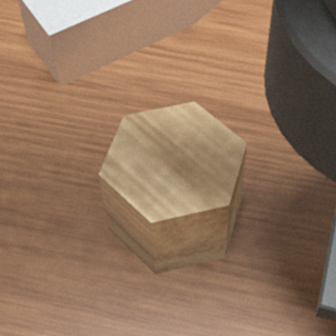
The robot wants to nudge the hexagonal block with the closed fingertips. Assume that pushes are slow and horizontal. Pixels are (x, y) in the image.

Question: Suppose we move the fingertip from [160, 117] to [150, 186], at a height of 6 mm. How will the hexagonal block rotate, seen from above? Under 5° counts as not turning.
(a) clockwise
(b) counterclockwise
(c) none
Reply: b
